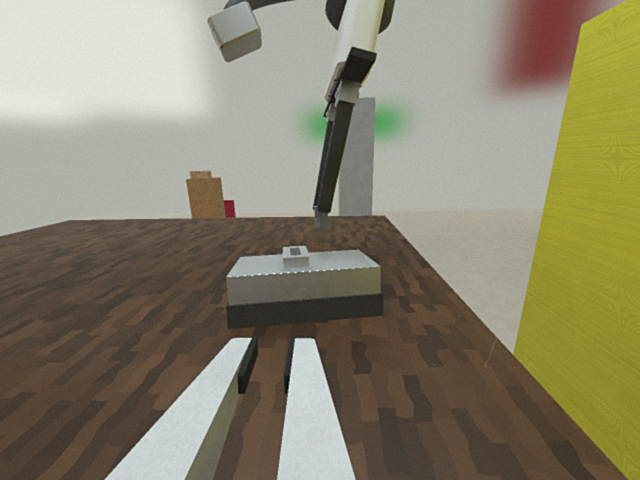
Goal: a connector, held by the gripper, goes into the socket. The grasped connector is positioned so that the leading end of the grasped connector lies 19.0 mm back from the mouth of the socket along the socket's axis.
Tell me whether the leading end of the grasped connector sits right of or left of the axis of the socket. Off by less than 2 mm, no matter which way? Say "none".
right
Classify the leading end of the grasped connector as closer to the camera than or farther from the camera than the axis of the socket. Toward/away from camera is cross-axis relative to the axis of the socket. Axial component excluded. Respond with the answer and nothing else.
farther
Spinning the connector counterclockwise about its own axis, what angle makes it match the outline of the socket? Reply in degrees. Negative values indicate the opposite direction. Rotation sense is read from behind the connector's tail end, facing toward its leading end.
-1
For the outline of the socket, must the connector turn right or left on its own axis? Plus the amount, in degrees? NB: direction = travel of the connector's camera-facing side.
1 degree left
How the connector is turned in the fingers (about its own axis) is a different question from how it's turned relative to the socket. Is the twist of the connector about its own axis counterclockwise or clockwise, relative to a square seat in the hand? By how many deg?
1 degree counterclockwise
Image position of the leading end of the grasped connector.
(321, 227)
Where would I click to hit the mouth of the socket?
(295, 251)
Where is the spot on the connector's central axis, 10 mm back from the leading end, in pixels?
(321, 216)
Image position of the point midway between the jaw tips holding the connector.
(320, 212)
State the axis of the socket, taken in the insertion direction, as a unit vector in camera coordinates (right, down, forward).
[0.04, 0.98, 0.17]
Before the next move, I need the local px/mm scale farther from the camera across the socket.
0.2
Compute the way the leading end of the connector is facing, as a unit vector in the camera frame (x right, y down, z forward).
[0.07, 0.99, 0.14]
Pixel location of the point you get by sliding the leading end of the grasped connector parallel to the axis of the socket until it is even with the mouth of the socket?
(322, 246)
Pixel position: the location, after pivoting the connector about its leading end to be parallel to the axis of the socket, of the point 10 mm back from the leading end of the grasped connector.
(321, 216)
